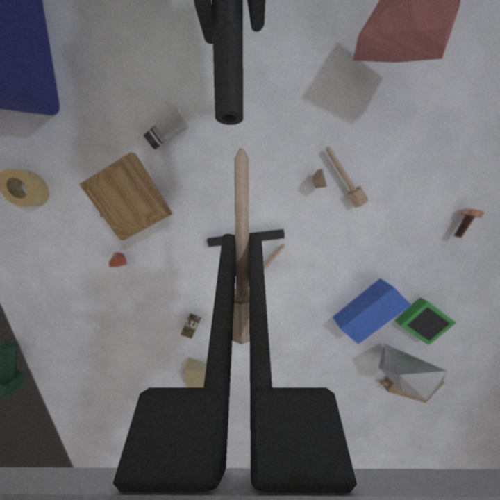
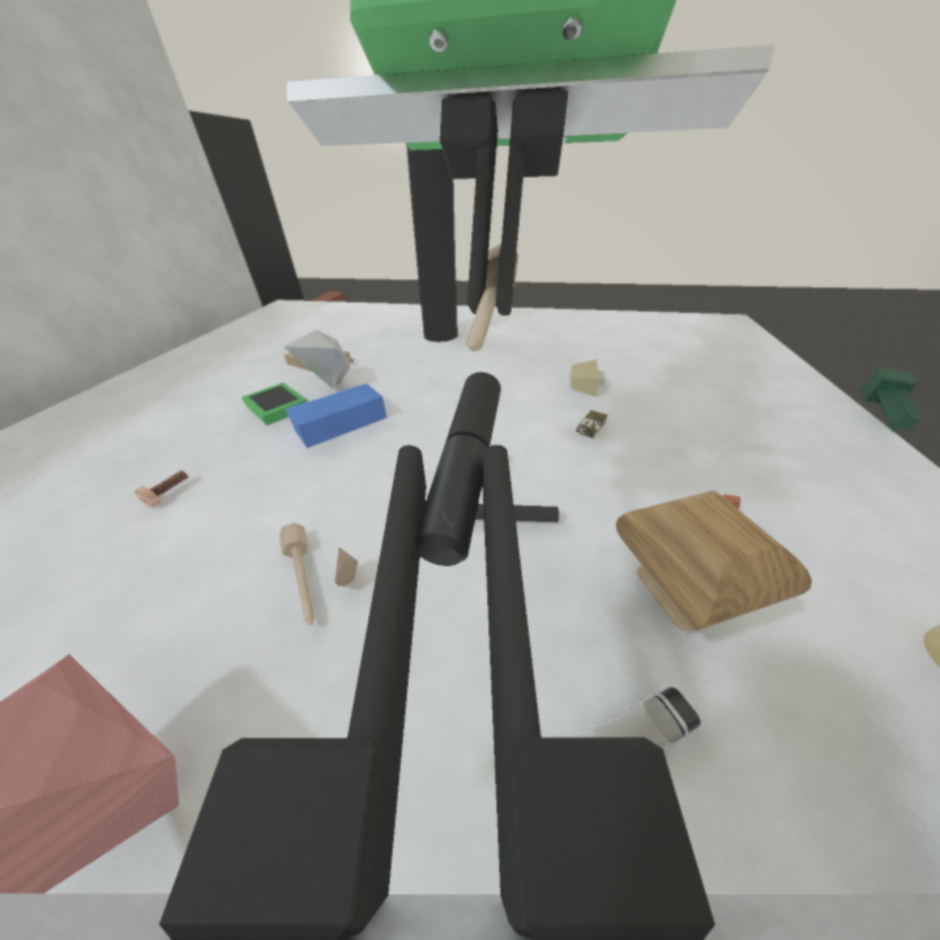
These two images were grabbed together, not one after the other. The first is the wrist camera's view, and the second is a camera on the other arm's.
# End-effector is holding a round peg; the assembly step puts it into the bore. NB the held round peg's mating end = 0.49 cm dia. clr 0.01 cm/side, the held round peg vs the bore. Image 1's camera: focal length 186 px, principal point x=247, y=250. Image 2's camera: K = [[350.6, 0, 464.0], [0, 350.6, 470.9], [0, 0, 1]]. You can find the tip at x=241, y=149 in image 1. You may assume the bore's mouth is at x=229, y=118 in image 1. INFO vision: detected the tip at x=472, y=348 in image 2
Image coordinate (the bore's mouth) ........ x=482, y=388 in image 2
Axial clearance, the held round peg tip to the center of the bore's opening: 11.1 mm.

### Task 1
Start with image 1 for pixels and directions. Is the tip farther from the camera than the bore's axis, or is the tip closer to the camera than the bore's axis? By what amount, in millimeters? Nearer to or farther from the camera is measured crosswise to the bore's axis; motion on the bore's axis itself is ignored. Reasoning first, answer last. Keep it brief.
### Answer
Image 1: tip at x=241, y=149, bore at x=229, y=118
Image 2: tip at x=472, y=348, bore at x=482, y=388
Let g be the gap along the axis, d the offset away from image 1's camera, and s the offset to the right in image 1
s ≈ 4.0 mm
In image 1 it looks 8.0 mm out along the axis: 0.91 g + 0.42 d - 0.01 s = 8.0
In image 2 it looks 9.3 mm out along the axis: 0.58 g - 0.78 d - 0.23 s = 9.3
Solving: g = 11.1 mm, d = -4.9 mm
Final answer: 4.9 mm closer
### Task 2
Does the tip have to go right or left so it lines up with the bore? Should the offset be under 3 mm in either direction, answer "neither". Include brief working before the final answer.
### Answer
Tip at x=241, y=149, bore at x=229, y=118
Gap along the axis ≈ 11.1 mm
Pushed straight in, it lands at x=241, y=110
Its miss has a component of 12.2 px right
Scale that way ≈ 3.08 px/mm
Offset = 12.2 / 3.08 = 4.0 mm
Final answer: left
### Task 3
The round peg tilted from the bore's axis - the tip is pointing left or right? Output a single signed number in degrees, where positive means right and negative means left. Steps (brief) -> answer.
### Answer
Tip at x=241, y=149
50 mm back along its center line: x=242, y=293
If it were straight, that would be at x=242, y=293
The difference has a component of 0.0 px right
At about 2.67 px/mm, that's 0.0 / 2.67 = 0.0 mm
Its rear end leans asin(0.0 / 50) = 0° that way
Final answer: 0
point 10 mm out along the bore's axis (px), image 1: x=229, y=150
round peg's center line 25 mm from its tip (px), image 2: x=486, y=308
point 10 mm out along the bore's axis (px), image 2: x=488, y=367
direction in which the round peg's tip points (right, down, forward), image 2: [-0.18, 0.73, -0.66]
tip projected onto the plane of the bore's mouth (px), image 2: x=465, y=371
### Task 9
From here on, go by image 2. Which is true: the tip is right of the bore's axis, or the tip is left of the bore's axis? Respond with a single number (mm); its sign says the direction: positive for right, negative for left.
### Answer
-5.4
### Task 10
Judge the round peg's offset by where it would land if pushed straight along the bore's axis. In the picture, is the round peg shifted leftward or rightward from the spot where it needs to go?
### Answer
It's shifted leftward.
